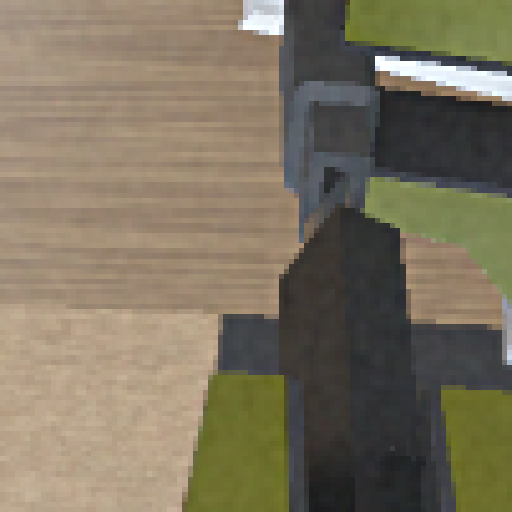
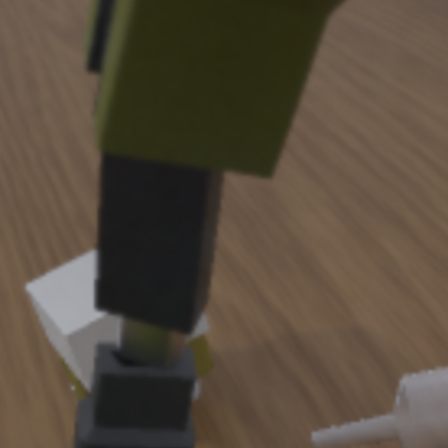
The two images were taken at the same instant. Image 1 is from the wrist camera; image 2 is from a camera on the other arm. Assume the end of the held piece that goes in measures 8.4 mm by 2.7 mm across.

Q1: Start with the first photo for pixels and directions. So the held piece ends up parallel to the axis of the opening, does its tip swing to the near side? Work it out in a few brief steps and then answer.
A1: If it were straight, the held piece would be seen about 39° from end-on
It's seen about 42° from end-on
Its back end leans 42 - 39 = 3° to the far side, so its tip points to the near side
Answer: no
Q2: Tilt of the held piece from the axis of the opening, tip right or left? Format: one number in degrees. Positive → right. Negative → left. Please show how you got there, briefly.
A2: Tip at (335, 202)
30 mm back along its center line: (347, 431)
If it were straight, that would be at (348, 420)
The difference has a component of 1.5 px left
At about 11.48 px/mm, that's 1.5 / 11.48 = 0.1 mm
Its back end leans asin(0.1 / 30) = 0° that way
Answer: 0
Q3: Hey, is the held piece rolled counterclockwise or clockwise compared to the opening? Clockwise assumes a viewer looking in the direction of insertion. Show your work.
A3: Across its tip, its midline runs from (323, 197) to (347, 207)
Matched to the opening, that would run from (321, 201) to (348, 203)
So it's rolled about 24° clockwise
Answer: clockwise
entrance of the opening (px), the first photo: (335, 200)
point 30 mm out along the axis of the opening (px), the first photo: (348, 418)
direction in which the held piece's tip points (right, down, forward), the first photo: [0.07, -0.76, 0.64]
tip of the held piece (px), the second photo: (146, 357)
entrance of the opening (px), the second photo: (146, 359)
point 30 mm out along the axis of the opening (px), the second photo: (179, 133)
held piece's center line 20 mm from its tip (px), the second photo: (159, 213)
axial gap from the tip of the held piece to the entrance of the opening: 0.3 mm
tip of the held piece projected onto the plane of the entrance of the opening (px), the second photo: (146, 359)
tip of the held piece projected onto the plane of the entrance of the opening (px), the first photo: (335, 200)
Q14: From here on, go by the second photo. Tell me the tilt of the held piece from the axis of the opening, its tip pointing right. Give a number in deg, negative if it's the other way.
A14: 3
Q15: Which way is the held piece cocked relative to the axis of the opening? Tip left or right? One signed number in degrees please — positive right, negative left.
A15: 3
